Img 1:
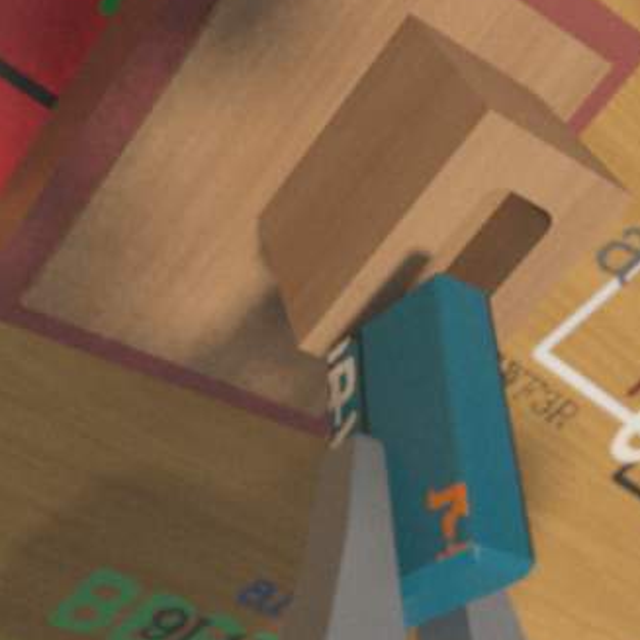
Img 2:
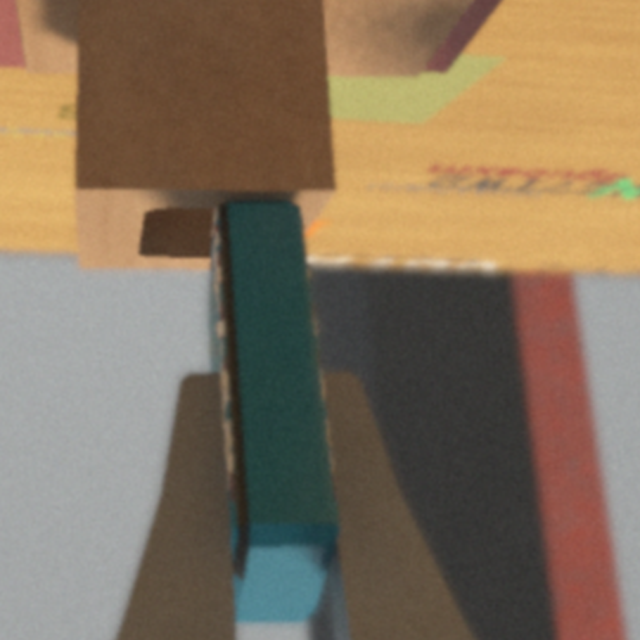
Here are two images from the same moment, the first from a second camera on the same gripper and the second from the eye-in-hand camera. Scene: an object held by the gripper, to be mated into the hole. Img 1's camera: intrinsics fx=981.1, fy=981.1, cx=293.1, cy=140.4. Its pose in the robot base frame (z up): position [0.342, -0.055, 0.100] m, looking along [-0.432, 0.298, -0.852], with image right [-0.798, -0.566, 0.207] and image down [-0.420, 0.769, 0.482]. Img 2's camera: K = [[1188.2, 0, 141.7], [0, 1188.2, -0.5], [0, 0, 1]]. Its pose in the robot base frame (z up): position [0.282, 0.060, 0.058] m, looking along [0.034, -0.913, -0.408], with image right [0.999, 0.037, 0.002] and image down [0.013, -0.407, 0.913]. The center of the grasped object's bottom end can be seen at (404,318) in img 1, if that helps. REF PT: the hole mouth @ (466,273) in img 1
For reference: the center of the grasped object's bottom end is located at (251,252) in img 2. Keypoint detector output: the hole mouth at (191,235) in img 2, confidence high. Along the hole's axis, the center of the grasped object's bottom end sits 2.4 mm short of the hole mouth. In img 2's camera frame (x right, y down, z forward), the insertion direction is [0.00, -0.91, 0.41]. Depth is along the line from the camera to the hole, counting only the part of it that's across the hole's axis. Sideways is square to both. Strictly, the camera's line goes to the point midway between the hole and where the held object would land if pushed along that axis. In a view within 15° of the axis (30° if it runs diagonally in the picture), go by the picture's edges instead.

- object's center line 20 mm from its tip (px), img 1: (429,561)
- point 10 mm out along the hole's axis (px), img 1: (512,350)
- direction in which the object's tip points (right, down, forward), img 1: [-0.01, -0.72, 0.70]
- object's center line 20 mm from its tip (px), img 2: (274,539)
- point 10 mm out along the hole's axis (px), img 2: (193,370)
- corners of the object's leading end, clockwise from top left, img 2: (226,199), (288,199), (273,299), (217,299)
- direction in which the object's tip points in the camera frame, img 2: [-0.01, -0.72, 0.70]
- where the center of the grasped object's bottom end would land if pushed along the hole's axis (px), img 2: (249,219)
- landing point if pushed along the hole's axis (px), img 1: (396,300)
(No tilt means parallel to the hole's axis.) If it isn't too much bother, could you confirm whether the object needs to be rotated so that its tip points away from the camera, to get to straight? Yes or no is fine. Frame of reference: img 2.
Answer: No
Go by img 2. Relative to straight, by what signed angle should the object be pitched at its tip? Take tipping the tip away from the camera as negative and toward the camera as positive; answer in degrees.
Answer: +20°
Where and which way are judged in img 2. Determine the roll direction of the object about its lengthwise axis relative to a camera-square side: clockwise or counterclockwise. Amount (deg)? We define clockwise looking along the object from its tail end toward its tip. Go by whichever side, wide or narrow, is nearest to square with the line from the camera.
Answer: clockwise, 6°
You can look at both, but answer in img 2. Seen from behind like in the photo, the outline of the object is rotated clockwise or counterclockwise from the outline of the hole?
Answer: counterclockwise
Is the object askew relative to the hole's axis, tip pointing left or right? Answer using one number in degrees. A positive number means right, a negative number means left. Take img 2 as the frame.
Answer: -2
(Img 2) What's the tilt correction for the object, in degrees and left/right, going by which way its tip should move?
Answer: 2° right
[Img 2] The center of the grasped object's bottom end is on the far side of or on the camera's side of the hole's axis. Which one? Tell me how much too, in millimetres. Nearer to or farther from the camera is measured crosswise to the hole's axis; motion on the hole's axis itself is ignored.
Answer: camera's side, 4.8 mm
